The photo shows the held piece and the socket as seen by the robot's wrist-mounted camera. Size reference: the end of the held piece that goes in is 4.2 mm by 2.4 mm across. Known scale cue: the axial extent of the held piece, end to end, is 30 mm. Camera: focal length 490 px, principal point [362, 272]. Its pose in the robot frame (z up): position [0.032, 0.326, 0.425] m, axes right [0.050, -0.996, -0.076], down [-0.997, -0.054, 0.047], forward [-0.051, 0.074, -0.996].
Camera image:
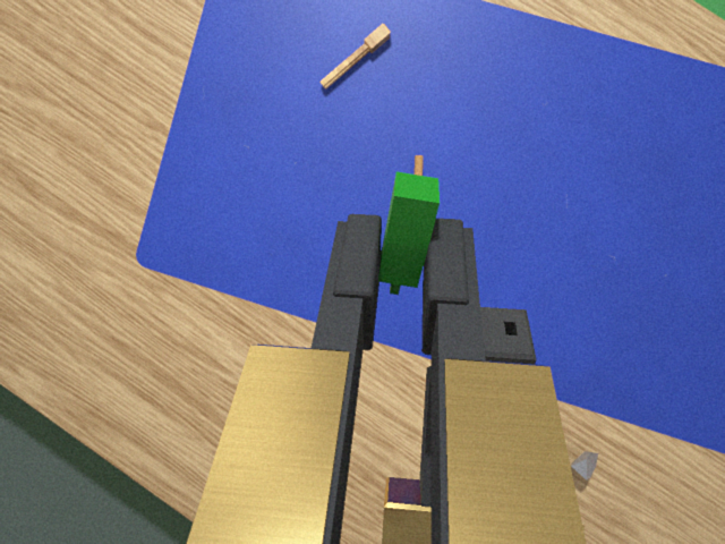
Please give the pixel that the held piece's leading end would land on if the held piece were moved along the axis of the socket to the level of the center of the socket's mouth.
[392, 318]

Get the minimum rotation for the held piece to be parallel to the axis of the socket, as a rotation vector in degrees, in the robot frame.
[-5, -4, 6]

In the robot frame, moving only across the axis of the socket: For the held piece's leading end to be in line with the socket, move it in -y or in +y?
-y

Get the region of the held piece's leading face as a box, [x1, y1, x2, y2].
[389, 283, 399, 295]

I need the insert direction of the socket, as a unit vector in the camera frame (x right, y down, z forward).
[0.01, 0.74, 0.67]

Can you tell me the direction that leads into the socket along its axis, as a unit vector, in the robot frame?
[-0.77, 0.00, -0.64]

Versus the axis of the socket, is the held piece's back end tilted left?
no

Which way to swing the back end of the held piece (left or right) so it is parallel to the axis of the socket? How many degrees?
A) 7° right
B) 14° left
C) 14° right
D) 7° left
D

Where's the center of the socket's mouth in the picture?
[510, 328]

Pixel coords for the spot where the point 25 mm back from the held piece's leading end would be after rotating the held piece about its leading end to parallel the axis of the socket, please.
[398, 208]

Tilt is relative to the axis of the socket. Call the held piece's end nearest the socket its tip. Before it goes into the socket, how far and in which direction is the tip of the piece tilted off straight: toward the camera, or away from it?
5° toward the camera

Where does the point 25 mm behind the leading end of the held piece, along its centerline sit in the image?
[412, 206]

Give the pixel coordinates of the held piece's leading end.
[394, 289]

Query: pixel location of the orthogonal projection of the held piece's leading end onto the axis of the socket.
[519, 299]

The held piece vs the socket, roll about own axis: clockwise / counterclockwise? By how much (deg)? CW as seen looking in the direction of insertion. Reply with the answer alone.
0°
